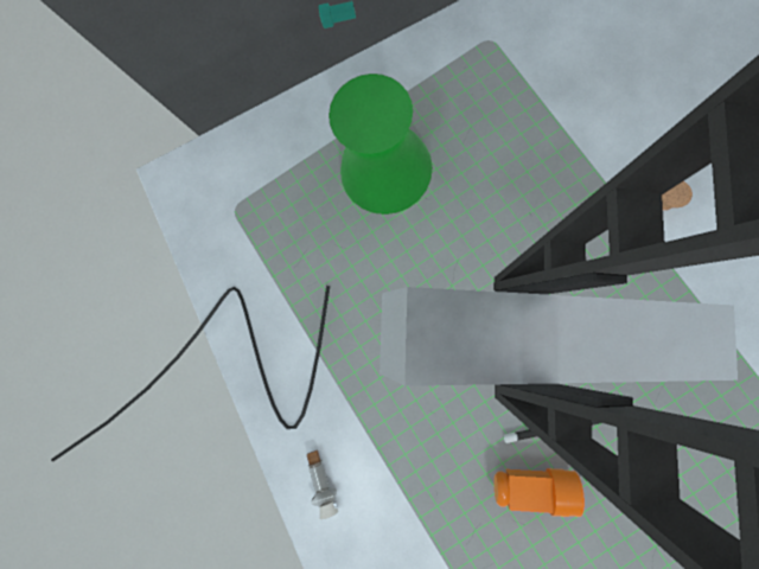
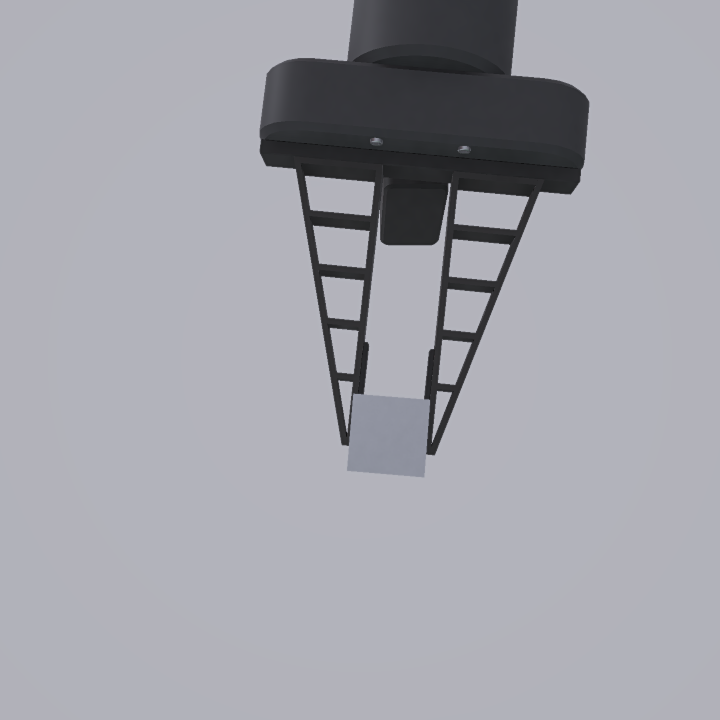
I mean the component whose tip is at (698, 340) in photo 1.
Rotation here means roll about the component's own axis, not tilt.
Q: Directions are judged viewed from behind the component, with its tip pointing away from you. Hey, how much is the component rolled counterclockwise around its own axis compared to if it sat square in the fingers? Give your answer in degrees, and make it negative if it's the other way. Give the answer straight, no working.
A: -2
